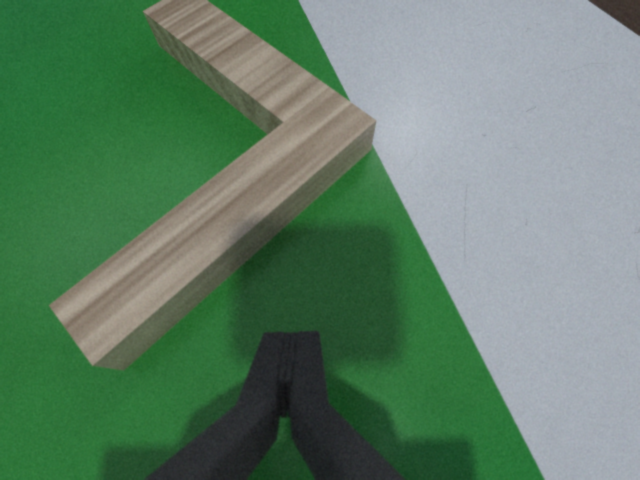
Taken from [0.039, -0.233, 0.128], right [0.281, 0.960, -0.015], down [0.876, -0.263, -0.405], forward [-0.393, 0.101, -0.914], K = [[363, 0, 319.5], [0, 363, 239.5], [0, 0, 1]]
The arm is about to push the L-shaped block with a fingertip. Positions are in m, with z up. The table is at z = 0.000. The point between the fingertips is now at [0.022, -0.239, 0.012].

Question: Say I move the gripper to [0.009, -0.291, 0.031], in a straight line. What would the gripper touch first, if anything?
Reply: Nothing
